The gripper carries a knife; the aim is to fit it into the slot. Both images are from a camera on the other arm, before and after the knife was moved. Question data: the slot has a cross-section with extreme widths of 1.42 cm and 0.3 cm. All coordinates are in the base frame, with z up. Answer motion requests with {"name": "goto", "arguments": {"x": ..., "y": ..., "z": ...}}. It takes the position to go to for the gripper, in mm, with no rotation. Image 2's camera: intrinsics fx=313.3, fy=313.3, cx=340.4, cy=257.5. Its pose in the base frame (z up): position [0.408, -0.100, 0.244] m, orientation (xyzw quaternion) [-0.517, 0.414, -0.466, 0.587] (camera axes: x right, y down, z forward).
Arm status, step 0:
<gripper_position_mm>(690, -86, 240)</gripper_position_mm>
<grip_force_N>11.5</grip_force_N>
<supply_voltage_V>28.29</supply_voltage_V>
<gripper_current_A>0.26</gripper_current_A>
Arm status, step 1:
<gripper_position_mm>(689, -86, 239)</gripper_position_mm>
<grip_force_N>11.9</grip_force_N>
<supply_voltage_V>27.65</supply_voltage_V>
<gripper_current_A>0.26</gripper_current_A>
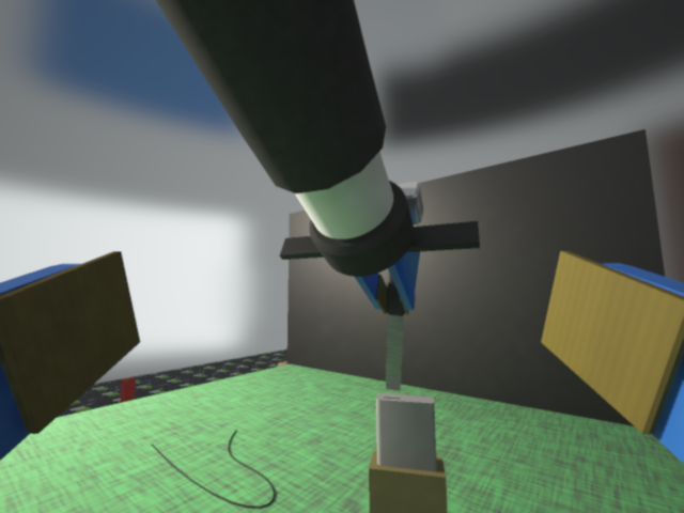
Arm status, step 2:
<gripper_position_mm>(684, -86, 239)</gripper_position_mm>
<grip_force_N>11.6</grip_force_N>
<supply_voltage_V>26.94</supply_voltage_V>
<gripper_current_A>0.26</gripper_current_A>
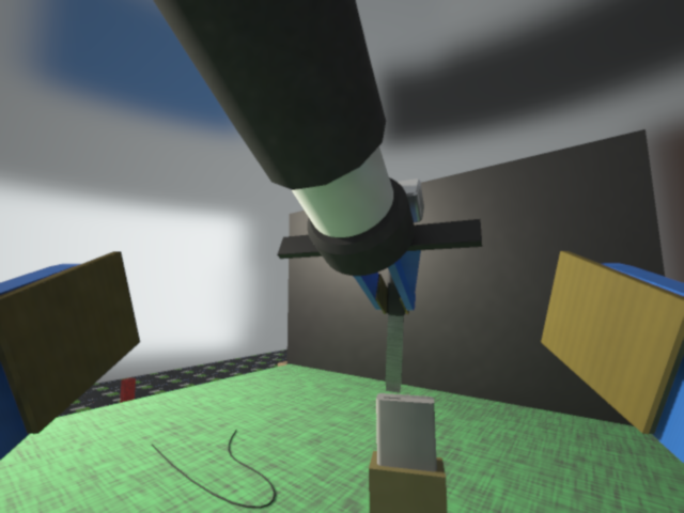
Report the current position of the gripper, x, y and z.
(684, -86, 239)
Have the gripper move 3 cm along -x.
{"name": "goto", "arguments": {"x": 654, "y": -86, "z": 239}}
